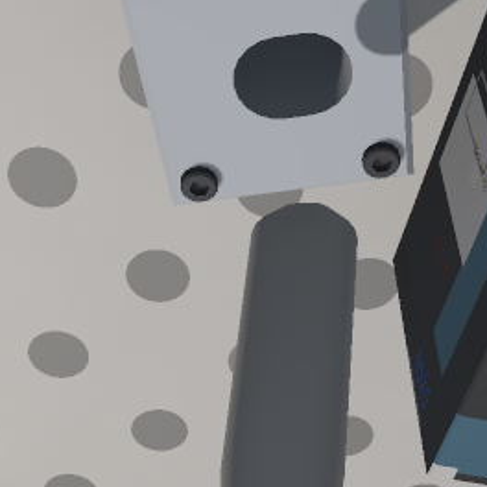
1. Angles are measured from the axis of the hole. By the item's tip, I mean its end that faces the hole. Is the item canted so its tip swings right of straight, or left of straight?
Right

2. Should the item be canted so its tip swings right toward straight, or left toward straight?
Left

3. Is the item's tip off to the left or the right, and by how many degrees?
The right, 7°

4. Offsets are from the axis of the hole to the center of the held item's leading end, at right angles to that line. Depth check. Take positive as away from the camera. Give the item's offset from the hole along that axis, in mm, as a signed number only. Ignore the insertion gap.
+4.6

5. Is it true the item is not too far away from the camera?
No

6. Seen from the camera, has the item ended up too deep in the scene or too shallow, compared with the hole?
Too deep
